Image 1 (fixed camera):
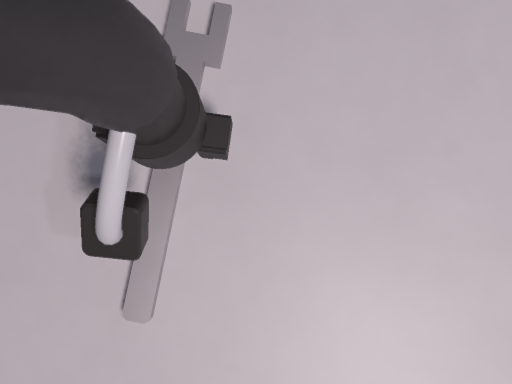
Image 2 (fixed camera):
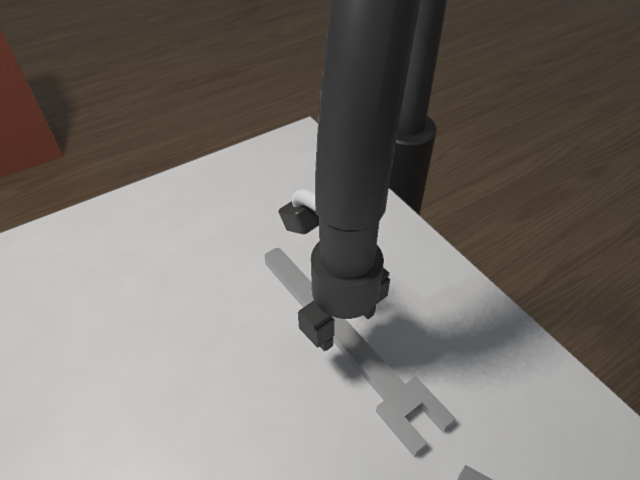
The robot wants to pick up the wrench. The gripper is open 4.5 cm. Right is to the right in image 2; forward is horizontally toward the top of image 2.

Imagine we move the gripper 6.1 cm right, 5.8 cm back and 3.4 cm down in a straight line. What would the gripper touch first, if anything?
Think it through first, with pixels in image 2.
Path of the gripper's tip: [343, 325] to [407, 395]
Height above the table: 4.1 cm to 0.8 cm
After 7.6 cm, a finger hits the wrench at [387, 406].
Answer: The wrench
